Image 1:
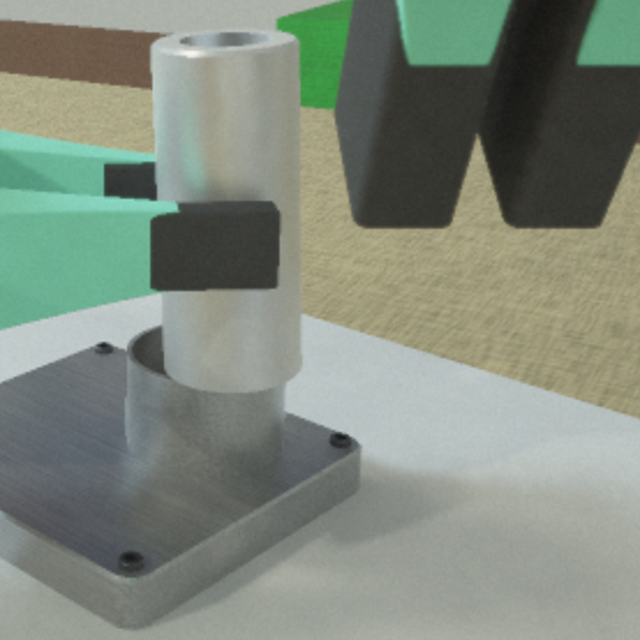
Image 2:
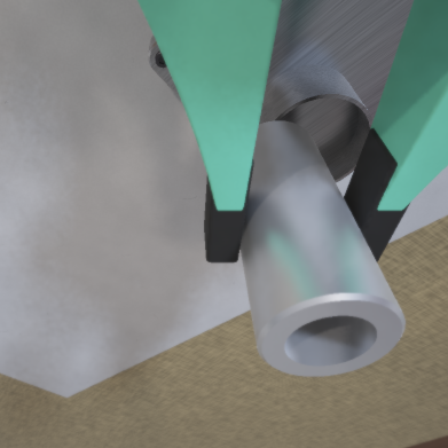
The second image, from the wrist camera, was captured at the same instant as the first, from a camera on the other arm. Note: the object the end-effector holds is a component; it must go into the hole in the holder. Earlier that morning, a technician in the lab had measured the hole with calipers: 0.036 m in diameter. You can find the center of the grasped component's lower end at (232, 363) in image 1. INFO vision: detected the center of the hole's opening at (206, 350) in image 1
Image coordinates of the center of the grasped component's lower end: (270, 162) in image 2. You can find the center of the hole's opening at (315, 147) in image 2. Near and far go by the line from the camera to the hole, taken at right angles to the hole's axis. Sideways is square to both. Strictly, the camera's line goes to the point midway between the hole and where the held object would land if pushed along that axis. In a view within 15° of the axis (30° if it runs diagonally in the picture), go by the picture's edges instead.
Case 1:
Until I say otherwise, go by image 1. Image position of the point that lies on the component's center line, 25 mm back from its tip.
(230, 259)

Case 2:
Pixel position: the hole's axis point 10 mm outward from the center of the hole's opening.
(207, 310)

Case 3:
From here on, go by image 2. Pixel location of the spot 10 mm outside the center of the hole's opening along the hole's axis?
(323, 163)

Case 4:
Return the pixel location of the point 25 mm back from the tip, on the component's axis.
(285, 205)

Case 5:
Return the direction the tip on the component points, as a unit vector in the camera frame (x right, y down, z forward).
[0.00, -0.69, 0.72]

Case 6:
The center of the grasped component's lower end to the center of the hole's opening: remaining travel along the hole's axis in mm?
3.3 mm

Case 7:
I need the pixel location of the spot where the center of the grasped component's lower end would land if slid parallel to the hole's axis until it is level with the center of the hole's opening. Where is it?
(269, 157)

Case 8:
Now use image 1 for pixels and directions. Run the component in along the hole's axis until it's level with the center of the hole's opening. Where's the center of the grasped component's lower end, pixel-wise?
(232, 376)

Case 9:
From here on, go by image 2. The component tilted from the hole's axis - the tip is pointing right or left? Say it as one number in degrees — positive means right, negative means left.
-1

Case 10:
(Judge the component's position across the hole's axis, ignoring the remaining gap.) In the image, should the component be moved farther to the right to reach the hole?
Yes

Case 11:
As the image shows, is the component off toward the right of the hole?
No

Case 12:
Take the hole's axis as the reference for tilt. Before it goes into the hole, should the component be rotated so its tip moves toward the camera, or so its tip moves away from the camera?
It should be rotated so its tip moves toward the camera.

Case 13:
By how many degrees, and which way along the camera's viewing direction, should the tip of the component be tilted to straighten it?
2° toward the camera

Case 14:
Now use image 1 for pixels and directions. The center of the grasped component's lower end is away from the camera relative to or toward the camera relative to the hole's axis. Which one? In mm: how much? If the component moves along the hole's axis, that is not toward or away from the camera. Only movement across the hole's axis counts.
14.9 mm toward

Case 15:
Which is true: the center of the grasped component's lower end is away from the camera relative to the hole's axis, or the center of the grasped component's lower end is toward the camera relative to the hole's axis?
Toward
